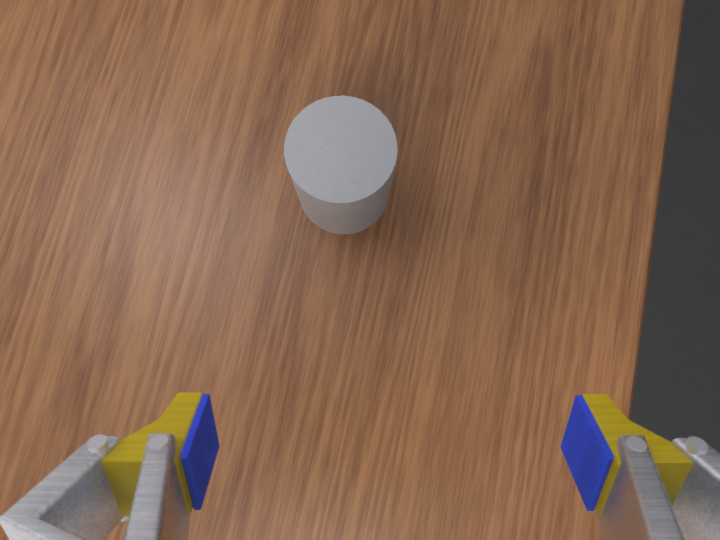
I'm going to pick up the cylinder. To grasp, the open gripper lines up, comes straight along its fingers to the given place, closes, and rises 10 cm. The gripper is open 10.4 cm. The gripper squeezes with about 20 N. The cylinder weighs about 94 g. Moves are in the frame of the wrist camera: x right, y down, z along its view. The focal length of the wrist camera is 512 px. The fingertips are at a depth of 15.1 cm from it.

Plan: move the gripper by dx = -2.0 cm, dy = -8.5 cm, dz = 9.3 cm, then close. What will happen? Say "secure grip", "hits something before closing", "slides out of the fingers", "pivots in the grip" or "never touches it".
secure grip
